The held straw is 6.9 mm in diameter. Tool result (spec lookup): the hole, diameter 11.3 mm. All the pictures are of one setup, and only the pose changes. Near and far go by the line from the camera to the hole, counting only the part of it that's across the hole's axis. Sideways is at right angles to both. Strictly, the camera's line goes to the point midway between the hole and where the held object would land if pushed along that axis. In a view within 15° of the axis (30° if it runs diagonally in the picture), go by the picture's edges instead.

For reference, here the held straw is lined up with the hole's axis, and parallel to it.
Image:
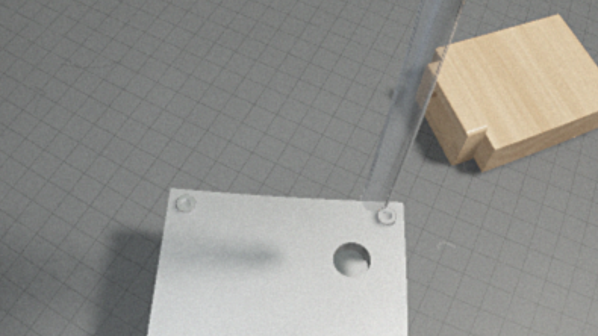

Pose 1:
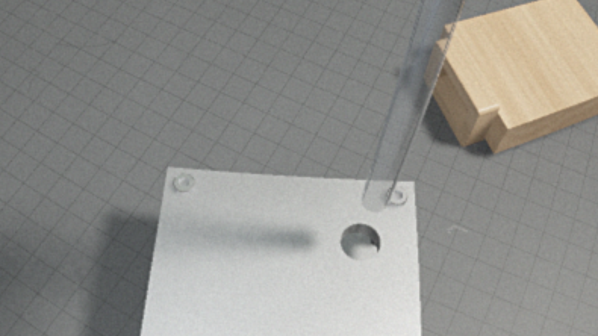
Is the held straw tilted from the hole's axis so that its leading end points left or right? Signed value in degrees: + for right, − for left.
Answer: 0
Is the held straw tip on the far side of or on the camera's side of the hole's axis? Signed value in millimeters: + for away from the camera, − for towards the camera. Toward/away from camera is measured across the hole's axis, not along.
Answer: 0
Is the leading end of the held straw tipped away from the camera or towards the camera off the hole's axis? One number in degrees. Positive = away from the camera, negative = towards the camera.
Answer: 0
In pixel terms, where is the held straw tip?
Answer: (374, 199)
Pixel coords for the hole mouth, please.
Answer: (360, 241)
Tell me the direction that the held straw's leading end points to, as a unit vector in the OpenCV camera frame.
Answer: [0.00, 0.69, 0.73]
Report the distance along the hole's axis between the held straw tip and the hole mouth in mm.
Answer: 25 mm

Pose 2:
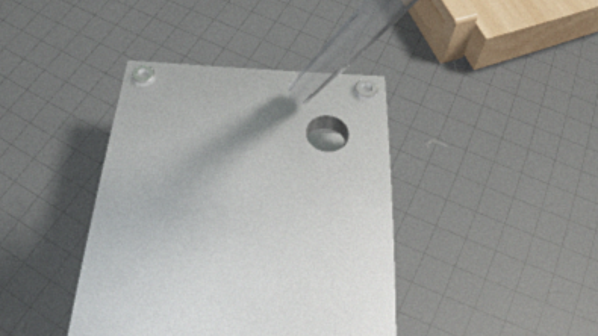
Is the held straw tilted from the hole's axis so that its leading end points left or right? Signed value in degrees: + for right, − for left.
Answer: -14
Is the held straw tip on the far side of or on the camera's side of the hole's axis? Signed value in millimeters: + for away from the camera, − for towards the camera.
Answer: 7
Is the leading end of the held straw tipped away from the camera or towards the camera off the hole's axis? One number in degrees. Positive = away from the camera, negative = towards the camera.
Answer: 18
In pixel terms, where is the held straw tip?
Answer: (300, 91)
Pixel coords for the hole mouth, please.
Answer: (327, 133)
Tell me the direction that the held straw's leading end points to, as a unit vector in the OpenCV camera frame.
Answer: [-0.18, 0.38, 0.90]
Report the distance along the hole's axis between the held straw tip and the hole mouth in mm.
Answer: 7 mm

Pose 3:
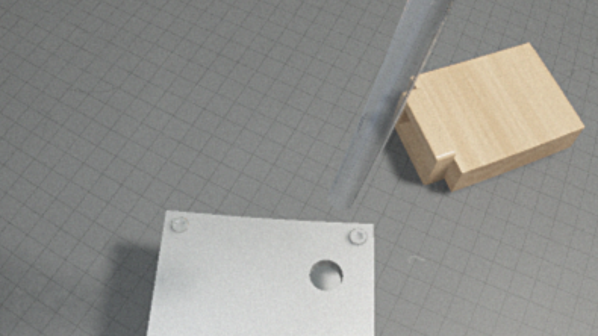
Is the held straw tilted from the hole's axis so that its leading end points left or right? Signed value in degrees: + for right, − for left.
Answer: -5
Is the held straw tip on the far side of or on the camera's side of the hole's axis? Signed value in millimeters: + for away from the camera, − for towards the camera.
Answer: -5
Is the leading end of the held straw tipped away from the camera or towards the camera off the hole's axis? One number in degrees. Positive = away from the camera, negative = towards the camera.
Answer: -2
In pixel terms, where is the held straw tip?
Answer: (341, 197)
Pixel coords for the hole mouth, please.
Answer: (326, 275)
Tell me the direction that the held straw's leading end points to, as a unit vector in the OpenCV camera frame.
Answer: [-0.09, 0.68, 0.73]
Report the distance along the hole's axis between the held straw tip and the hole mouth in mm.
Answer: 67 mm

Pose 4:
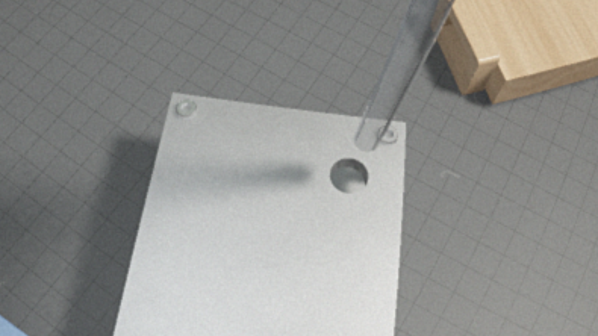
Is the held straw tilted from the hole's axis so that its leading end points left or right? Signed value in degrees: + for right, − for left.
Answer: -3
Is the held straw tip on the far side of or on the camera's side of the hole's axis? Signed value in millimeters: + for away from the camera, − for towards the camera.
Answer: -1
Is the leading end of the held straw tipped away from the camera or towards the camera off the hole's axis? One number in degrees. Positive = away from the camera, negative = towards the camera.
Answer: 6
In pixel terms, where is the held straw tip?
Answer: (367, 139)
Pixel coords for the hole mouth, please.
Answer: (349, 175)
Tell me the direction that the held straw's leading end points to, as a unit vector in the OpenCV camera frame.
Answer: [0.00, 0.53, 0.85]
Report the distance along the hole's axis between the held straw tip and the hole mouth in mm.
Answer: 25 mm

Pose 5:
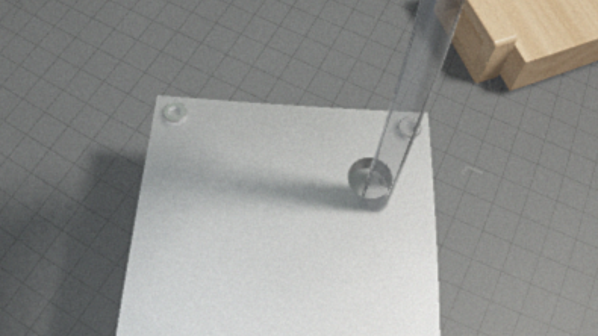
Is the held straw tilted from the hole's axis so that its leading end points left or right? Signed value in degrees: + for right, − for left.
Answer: 2
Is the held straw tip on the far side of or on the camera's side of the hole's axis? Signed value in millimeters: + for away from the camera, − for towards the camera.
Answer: -5
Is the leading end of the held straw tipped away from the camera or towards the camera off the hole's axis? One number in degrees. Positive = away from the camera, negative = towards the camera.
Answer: -3
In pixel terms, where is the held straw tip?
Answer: (374, 199)
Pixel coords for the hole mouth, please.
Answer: (370, 177)
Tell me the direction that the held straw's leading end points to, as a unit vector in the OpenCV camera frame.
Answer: [0.00, 0.69, 0.73]
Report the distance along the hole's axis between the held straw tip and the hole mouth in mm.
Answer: 0 mm

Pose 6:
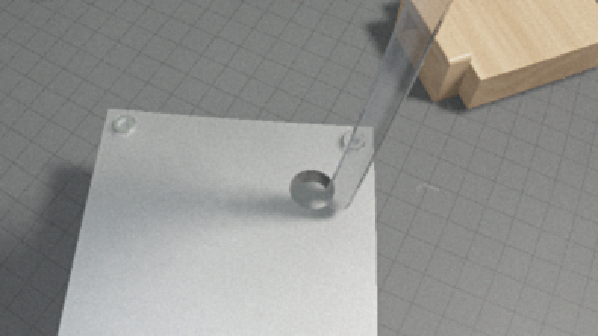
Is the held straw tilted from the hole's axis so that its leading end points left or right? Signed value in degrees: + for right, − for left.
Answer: -6
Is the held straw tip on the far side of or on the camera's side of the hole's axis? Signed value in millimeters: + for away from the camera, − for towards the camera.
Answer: -4
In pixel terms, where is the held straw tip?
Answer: (337, 198)
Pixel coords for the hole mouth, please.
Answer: (312, 188)
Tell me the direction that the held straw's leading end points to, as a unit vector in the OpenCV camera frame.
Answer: [-0.10, 0.68, 0.73]
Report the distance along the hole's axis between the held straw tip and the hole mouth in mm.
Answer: 5 mm

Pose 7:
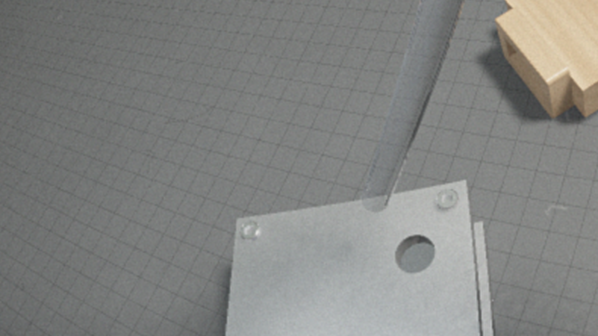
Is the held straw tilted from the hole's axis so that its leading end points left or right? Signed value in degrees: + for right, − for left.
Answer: -26
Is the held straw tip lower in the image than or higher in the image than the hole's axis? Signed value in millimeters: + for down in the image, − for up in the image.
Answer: -5
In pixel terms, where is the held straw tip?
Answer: (374, 199)
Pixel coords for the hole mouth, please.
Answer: (414, 253)
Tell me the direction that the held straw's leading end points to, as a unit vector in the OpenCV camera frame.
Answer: [0.00, 0.69, 0.73]
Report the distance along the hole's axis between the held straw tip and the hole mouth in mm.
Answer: 27 mm
